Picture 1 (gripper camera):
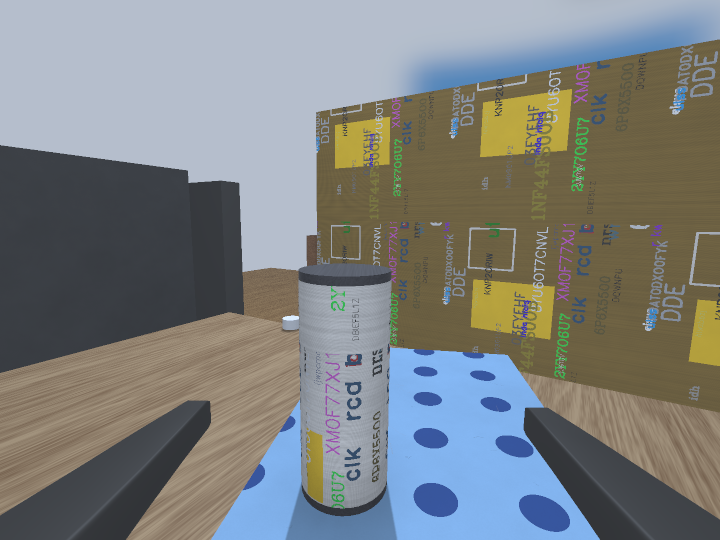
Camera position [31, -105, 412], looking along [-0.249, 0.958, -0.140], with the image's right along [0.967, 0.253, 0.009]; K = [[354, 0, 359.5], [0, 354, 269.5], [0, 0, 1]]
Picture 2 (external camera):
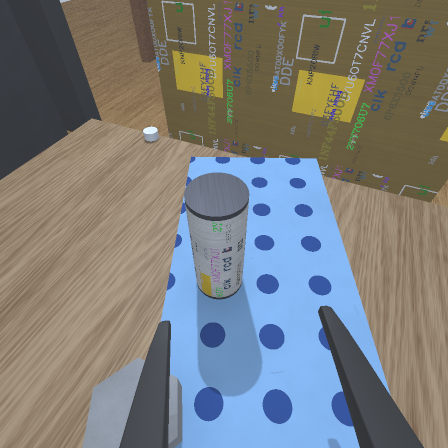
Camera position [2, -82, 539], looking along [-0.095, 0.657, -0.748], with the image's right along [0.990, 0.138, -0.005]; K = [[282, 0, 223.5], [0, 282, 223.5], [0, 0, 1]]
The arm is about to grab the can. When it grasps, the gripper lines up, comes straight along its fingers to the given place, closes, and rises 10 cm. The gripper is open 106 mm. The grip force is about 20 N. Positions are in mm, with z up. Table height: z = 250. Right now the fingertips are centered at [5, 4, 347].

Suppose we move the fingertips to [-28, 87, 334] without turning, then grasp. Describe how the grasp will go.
It's held firmly, and lifts cleanly.

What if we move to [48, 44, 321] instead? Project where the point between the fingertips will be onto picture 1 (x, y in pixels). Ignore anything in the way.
[484, 435]

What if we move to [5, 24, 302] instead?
[376, 491]
